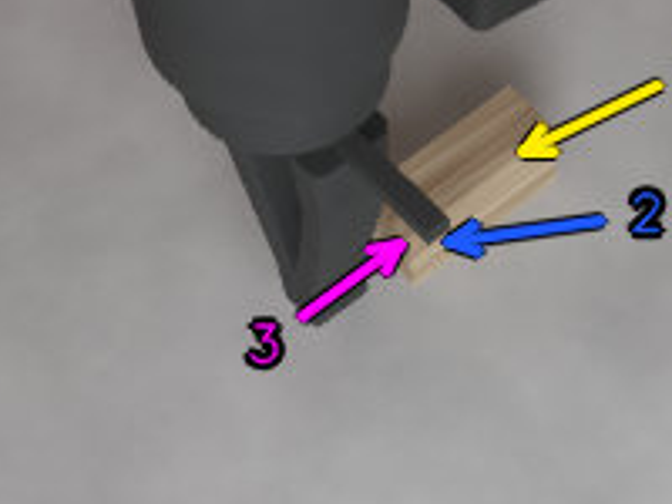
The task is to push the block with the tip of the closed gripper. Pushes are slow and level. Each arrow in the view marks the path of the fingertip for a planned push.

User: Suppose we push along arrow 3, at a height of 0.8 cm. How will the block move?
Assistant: It slides along with almost no turn.
